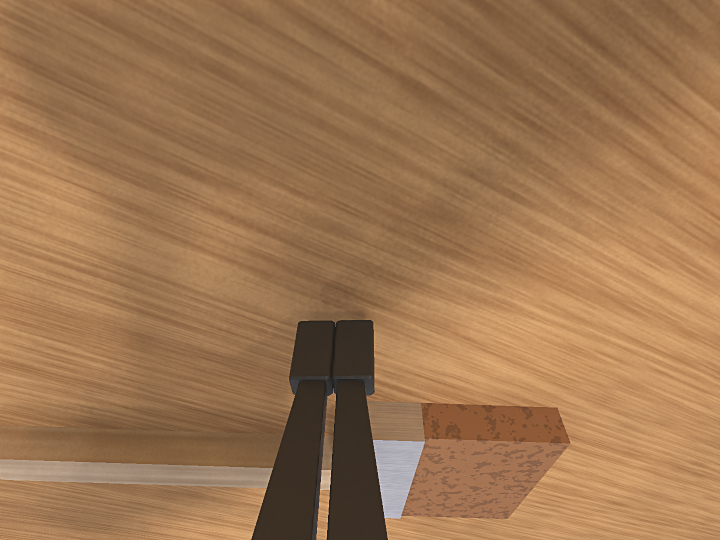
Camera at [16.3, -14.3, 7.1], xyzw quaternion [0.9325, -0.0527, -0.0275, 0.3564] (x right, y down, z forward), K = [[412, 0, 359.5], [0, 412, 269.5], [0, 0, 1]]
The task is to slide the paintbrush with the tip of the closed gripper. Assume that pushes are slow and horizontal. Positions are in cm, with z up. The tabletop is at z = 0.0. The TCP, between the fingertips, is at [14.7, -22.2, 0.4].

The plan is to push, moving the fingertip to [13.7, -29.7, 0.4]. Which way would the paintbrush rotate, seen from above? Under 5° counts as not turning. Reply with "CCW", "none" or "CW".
none
